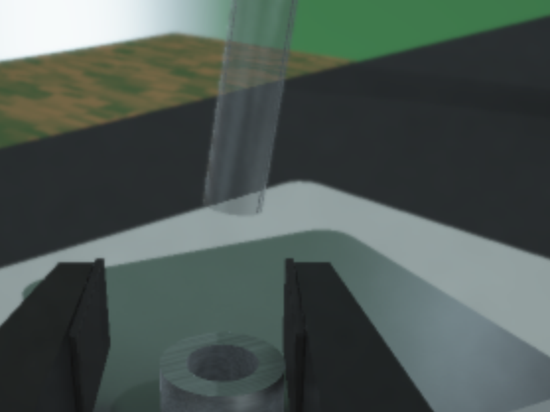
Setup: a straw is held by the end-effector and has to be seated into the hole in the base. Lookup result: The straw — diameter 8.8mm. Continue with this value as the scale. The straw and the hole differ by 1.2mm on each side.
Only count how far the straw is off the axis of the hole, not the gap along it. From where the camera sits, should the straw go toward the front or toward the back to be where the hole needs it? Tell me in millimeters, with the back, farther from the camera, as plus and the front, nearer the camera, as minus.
-7 mm
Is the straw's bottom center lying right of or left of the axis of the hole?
Right
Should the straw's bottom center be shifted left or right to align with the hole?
Left
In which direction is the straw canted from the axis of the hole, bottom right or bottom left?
Left
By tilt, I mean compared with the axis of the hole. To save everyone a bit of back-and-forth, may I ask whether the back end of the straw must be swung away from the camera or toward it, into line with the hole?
Toward
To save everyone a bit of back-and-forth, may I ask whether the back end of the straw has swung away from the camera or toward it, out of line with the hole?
Away
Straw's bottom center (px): (232, 206)
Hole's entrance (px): (222, 362)
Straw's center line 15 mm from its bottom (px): (248, 105)
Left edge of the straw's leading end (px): (203, 201)
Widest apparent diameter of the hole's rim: 73 px
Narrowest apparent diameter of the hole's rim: 37 px
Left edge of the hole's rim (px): (186, 362)
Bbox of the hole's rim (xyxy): [185, 344, 258, 381]
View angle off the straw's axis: 74°
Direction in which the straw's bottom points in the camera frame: [-0.15, 0.92, 0.37]
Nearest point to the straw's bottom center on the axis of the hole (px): (223, 223)
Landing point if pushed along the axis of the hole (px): (231, 340)
